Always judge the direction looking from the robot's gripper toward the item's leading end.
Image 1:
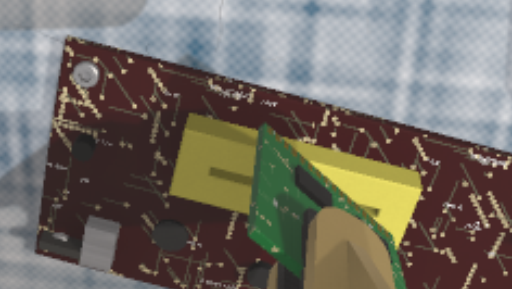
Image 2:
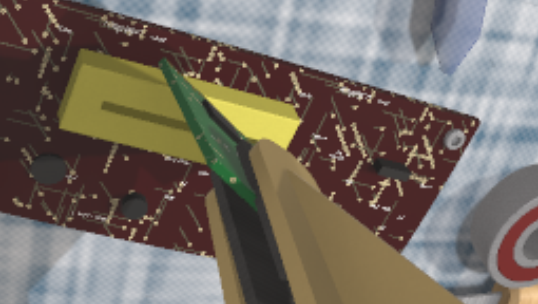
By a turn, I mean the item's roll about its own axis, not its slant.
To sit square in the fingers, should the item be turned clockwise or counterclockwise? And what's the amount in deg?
9° counterclockwise
